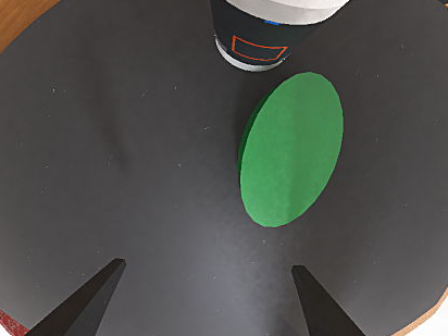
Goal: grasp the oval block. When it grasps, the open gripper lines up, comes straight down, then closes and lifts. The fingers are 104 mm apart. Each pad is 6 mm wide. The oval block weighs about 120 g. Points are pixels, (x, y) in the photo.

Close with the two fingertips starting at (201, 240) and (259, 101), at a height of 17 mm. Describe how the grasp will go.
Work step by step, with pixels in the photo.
Way in: a finger hits the oval block at (267, 100).
Answer: A finger hits the oval block on the way in.
